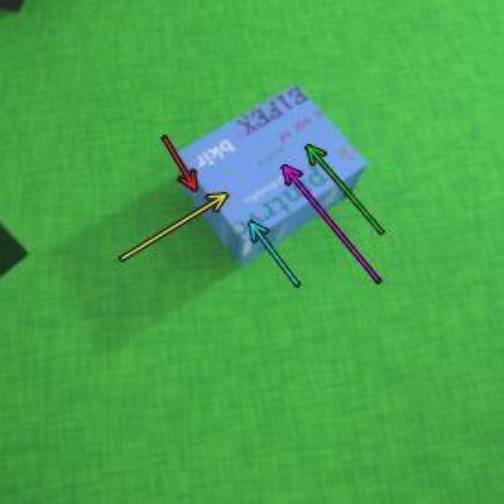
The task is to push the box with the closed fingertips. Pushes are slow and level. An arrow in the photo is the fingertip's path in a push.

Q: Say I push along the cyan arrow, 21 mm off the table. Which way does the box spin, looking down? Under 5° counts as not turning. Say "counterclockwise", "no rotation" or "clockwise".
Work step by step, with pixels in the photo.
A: The push goes from (297, 284) to (251, 223).
In the photo, it goes mostly up.
The center of mass is at (268, 175). Projected to the push's height, it's at (269, 169).
The push's line passes left of the center of mass.
Pushing up, left of the center of mass, turns it clockwise.
Answer: clockwise
